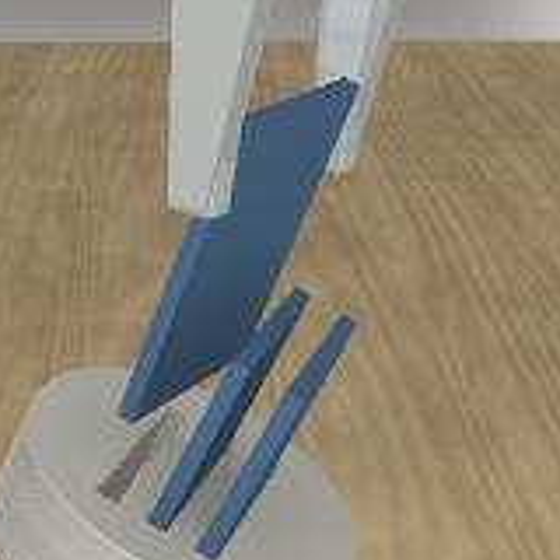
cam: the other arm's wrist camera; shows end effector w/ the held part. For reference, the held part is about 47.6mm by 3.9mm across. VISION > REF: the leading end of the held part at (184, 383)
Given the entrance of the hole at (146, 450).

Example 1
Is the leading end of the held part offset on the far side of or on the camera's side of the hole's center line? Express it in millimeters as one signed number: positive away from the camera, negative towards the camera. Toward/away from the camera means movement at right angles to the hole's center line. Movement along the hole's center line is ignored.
8.5
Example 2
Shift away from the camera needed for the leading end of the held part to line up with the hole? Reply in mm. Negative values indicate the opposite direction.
-8.5
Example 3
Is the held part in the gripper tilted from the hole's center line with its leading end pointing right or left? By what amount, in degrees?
5 degrees right
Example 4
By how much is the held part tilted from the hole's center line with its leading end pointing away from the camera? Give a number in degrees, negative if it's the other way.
4
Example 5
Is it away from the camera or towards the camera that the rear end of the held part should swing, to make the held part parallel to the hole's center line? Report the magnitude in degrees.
4 degrees away
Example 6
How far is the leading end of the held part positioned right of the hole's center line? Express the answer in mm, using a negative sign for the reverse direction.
0.7
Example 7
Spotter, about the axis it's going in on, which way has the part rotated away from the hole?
Clockwise
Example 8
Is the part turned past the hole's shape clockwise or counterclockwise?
clockwise
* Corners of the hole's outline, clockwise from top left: (172, 404), (190, 414), (116, 502), (96, 490)
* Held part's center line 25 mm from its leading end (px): (223, 286)
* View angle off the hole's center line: 60 degrees
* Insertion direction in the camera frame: [-0.41, 0.73, 0.54]
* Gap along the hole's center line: 14.1 mm
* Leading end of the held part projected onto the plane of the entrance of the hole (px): (157, 434)
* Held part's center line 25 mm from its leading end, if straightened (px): (233, 287)
